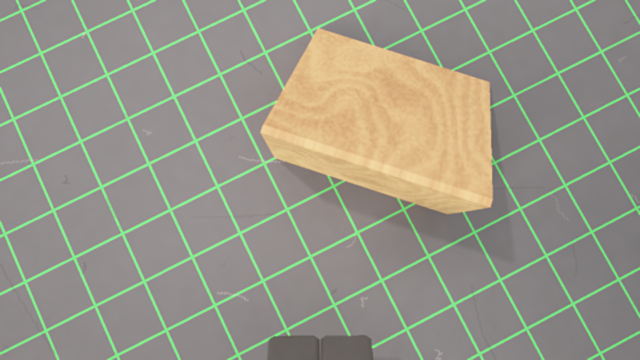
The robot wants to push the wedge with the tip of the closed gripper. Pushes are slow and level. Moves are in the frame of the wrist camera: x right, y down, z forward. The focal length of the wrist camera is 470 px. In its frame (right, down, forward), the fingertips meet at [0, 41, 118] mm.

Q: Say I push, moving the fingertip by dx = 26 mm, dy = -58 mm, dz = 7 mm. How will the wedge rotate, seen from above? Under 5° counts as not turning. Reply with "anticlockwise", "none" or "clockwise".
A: anticlockwise
